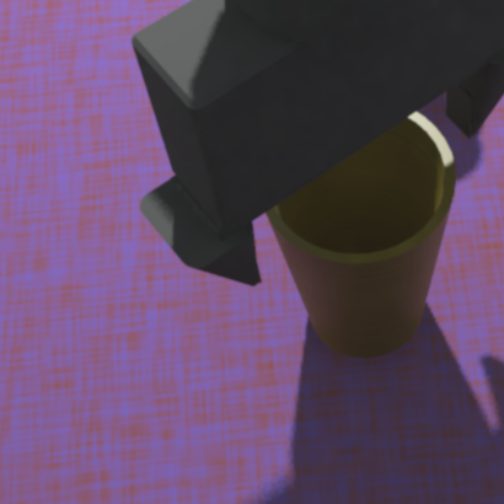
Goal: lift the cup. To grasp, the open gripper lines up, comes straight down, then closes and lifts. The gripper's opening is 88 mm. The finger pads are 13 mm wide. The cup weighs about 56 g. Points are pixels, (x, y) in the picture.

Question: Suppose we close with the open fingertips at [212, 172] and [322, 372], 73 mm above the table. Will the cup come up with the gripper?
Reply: No.
